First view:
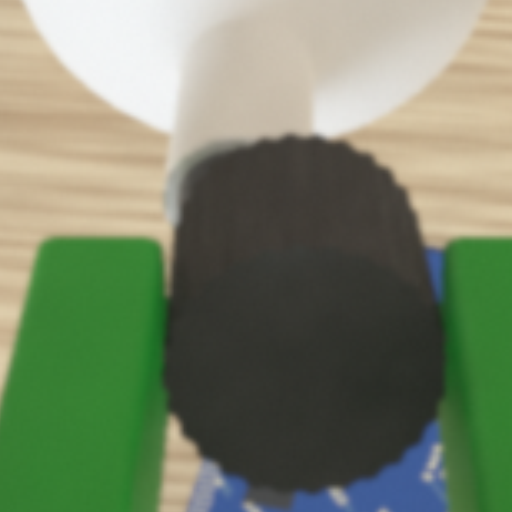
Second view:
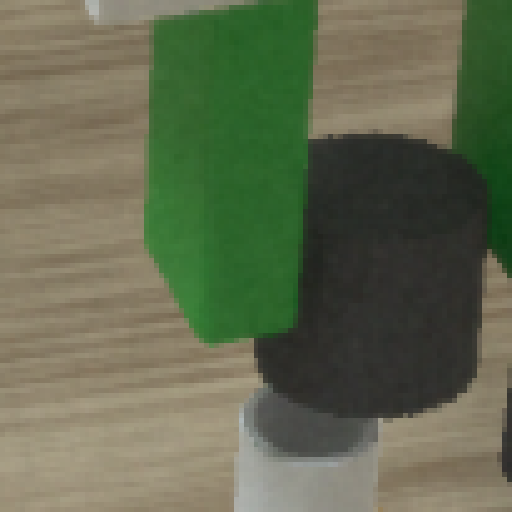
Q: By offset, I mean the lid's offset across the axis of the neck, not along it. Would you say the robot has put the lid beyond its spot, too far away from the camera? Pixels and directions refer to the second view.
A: Yes

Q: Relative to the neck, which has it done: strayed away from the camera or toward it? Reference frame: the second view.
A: away

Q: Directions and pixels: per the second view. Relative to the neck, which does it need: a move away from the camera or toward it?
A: toward

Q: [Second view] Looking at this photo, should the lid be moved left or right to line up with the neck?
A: It should be moved left.

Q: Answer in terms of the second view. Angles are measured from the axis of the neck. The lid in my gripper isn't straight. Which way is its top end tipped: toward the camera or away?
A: Away from the camera.
